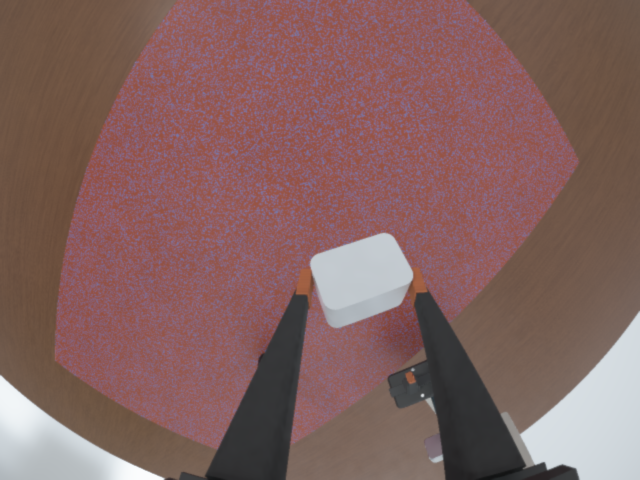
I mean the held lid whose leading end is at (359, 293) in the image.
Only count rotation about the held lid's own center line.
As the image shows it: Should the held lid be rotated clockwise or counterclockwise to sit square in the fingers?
clockwise

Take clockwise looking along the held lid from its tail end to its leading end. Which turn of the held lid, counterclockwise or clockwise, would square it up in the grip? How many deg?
clockwise, 20°

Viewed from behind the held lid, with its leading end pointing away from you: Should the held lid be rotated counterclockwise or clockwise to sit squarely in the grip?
clockwise
